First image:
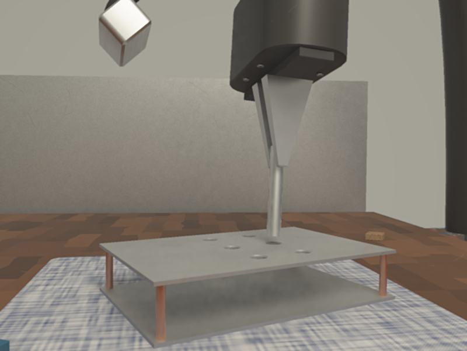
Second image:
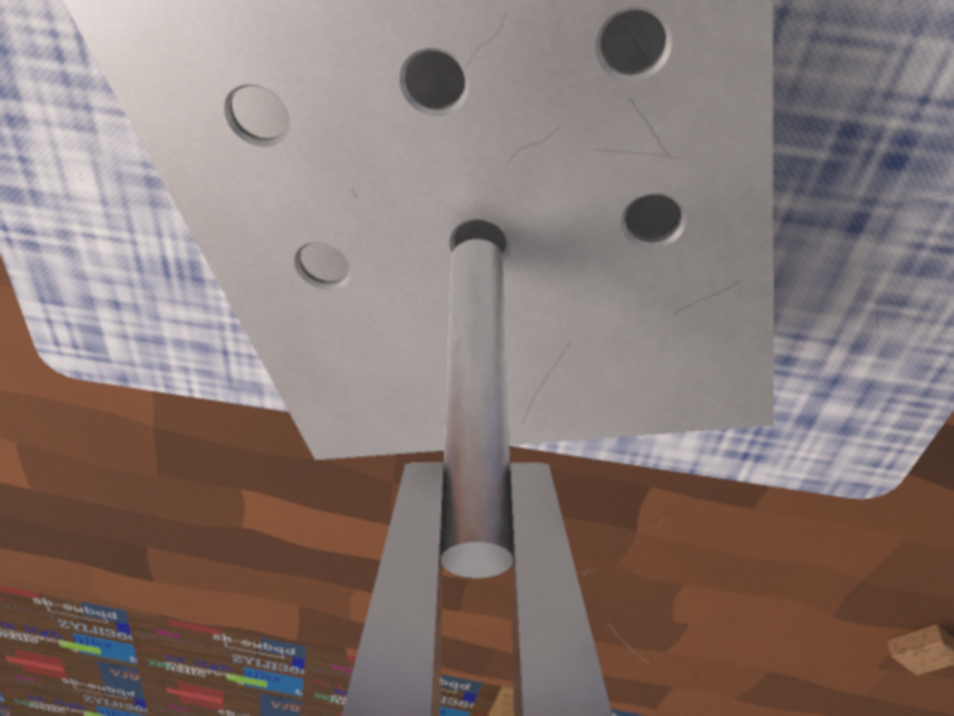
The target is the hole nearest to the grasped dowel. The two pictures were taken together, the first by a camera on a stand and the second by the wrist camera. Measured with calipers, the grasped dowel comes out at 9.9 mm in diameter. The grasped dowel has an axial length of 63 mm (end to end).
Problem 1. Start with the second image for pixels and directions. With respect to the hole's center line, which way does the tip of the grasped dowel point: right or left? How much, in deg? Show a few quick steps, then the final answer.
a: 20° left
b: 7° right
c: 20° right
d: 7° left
Tip at [476, 259]
50 mm back along its center line: [476, 480]
If it were straight, that would be at [437, 461]
The difference has a component of 42.9 px right
At about 6.83 px/mm, that's 42.9 / 6.83 = 6.3 mm
Its tail end leans asin(6.3 / 50) = 7° that way, so its tip points left
=> d

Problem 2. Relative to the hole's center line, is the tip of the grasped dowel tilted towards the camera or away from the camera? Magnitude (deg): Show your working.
If it were straight, the grasped dowel would be seen about 36° from end-on
It's seen about 40° from end-on
Its tail end leans 40 - 36 = 4° away from the camera, so its tip points towards the camera
=> Towards, 4°
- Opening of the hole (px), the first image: [273, 243]
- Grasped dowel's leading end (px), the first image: [273, 236]
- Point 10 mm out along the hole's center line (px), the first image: [273, 228]
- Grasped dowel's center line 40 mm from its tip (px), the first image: [276, 179]
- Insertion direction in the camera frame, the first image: [0.00, 1.00, 0.04]
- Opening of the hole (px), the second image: [479, 245]
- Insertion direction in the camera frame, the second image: [0.11, -0.67, 0.73]
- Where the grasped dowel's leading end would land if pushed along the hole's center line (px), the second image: [479, 245]
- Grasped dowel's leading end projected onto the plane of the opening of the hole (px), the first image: [273, 243]

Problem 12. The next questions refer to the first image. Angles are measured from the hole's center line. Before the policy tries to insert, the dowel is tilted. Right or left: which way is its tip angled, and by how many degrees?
Left, 2 degrees

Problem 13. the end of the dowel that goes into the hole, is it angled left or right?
left
